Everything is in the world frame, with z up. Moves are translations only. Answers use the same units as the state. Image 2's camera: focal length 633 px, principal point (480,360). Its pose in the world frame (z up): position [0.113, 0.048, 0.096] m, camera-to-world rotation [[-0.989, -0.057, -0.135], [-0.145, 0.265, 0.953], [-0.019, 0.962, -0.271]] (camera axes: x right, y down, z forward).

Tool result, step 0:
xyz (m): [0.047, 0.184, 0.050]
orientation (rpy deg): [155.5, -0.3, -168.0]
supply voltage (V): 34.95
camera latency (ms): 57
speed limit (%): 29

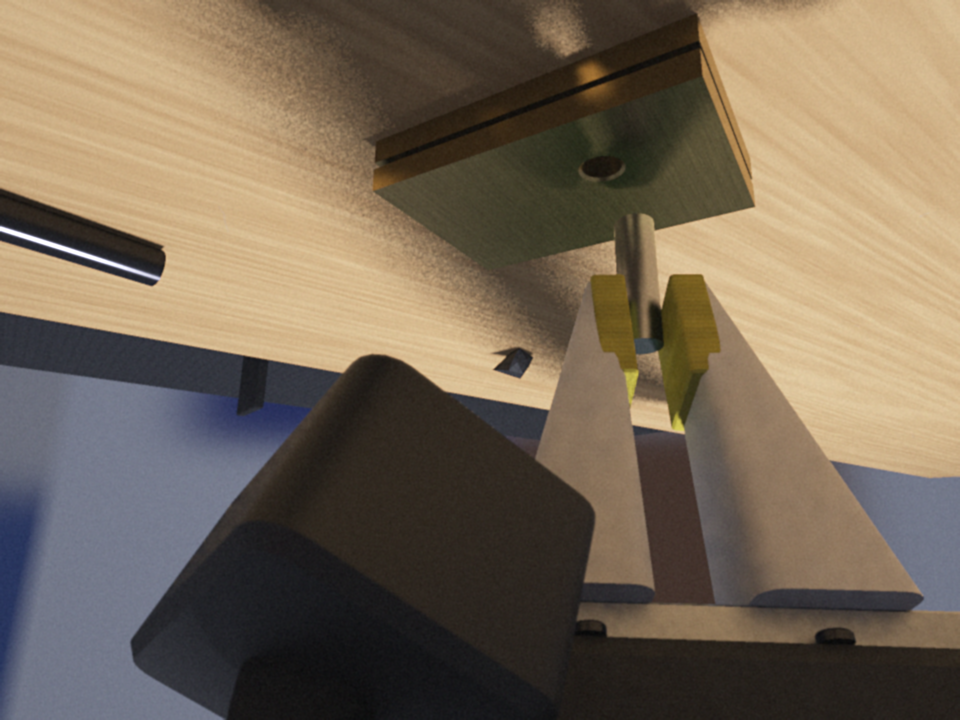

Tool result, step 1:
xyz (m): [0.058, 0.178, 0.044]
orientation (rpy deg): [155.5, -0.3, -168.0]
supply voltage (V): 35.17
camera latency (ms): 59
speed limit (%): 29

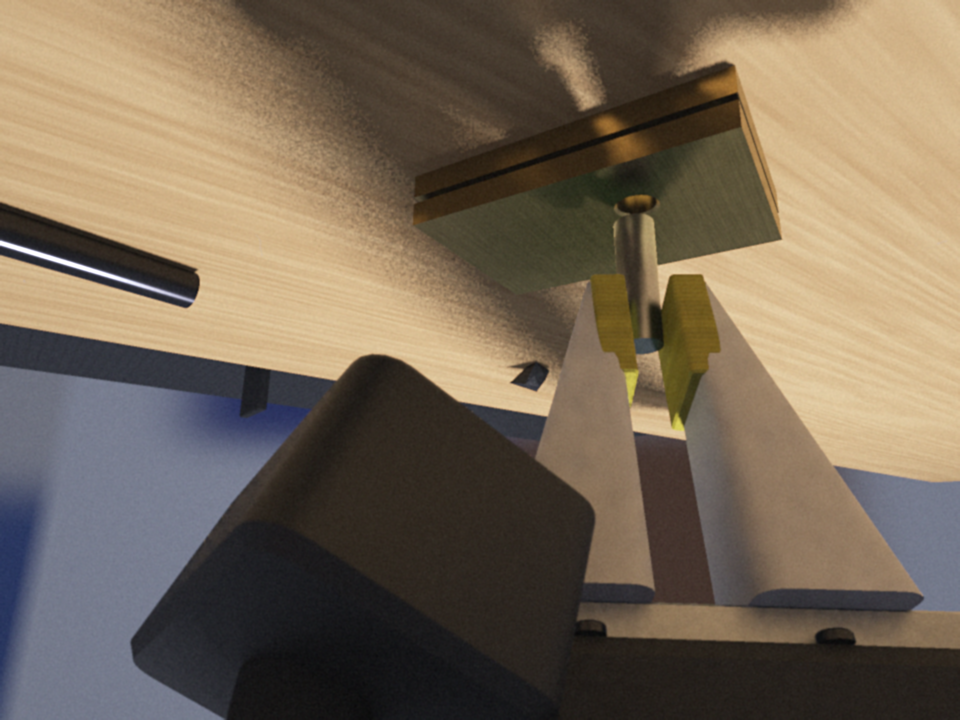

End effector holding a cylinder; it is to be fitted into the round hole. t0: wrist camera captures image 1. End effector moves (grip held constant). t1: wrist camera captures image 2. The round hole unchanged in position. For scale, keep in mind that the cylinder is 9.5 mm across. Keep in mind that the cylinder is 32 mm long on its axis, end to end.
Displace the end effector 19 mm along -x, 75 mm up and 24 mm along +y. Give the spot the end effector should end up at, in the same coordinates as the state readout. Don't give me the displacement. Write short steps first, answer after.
Now at [0.058, 0.178, 0.044]
Move by [-0.019, 0.024, 0.075]
x: 0.058 - 0.019 = 0.039
y: 0.178 + 0.024 = 0.202
z: 0.044 + 0.075 = 0.119
Answer: [0.039, 0.202, 0.119]

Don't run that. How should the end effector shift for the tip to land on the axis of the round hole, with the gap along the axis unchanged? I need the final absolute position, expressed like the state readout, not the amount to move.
[0.056, 0.181, 0.044]
